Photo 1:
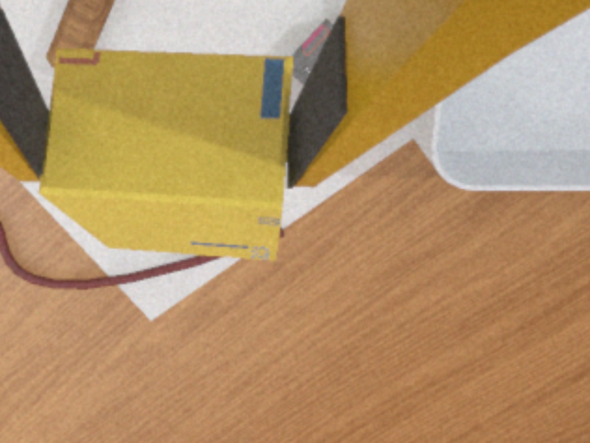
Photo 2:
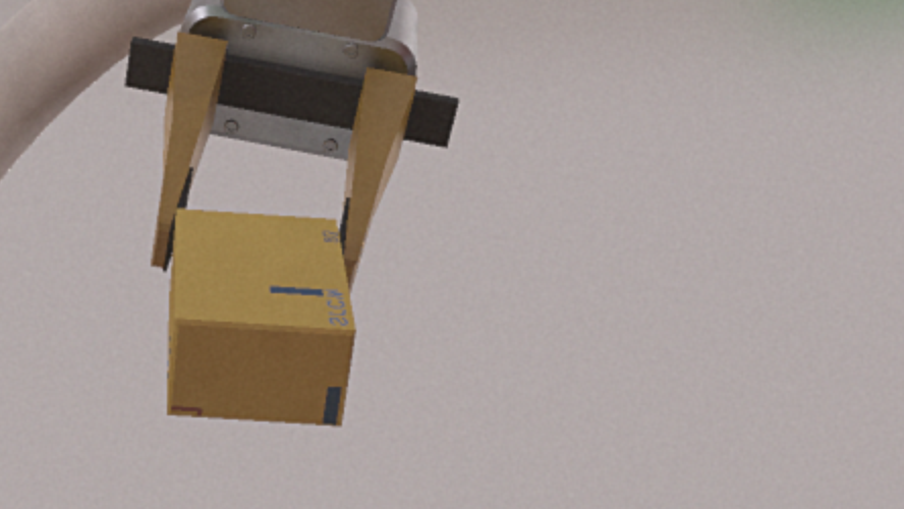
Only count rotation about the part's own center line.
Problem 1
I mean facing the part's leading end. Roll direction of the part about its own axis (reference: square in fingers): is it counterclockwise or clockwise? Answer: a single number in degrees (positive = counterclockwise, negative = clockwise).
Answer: 4
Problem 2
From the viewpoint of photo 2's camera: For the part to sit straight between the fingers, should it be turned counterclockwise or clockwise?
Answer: Clockwise
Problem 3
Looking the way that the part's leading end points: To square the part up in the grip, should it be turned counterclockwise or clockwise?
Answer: Counterclockwise
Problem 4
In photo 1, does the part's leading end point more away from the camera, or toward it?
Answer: Away
